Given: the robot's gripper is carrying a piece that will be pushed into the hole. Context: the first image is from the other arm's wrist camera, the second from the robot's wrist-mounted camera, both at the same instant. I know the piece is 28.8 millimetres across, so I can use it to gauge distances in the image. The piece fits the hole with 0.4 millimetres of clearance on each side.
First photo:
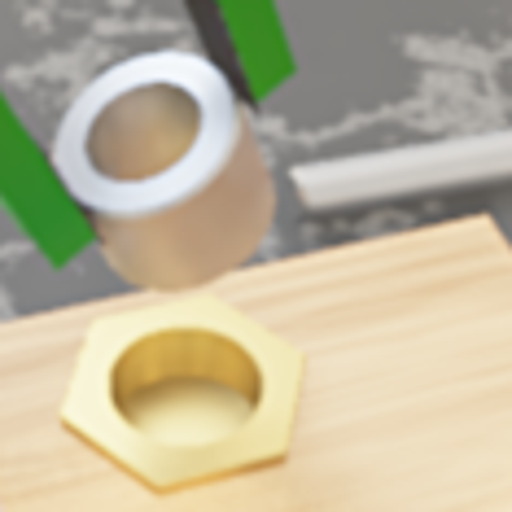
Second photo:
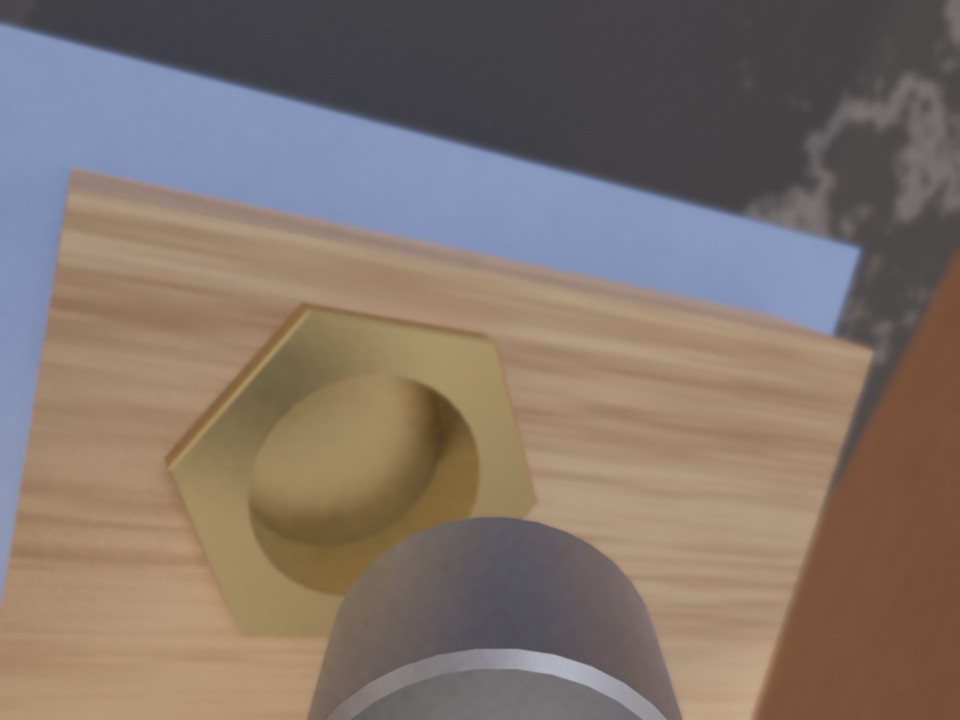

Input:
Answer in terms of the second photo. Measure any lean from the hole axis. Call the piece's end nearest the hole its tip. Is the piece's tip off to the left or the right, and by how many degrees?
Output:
The right, 22°
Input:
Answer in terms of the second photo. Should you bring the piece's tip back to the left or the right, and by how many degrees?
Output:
The left, 22°
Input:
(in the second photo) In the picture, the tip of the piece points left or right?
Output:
right
